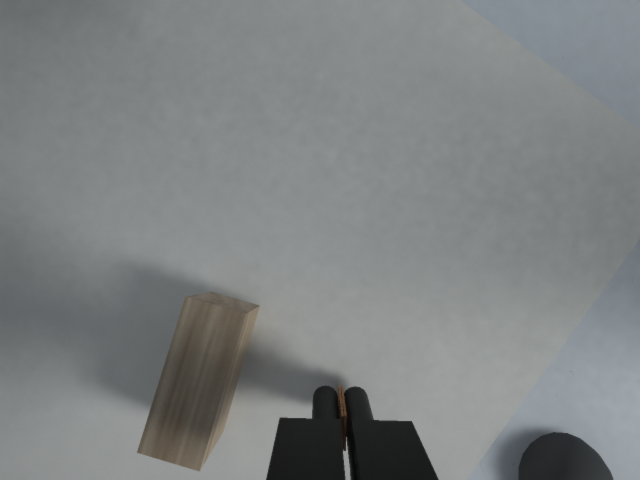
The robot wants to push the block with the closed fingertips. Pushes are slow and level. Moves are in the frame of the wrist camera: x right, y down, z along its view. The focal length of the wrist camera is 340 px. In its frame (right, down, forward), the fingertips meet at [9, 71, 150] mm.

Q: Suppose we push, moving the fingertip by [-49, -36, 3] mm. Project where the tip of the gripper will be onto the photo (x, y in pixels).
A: [230, 316]

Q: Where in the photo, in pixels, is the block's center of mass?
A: [206, 370]

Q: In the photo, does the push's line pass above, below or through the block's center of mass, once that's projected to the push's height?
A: Above it

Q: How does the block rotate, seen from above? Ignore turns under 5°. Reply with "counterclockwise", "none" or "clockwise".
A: counterclockwise

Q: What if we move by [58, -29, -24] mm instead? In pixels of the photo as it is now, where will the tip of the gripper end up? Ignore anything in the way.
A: [500, 353]

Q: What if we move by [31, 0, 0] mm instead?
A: [410, 400]

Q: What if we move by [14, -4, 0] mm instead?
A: [372, 390]
